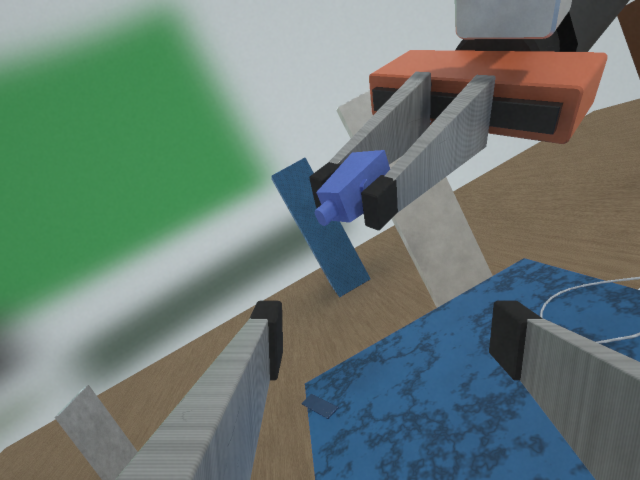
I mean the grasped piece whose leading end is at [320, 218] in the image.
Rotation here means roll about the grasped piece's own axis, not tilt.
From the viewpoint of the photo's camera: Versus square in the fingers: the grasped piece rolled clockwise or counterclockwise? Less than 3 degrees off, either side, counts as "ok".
counterclockwise

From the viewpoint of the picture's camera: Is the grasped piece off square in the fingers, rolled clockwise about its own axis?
no
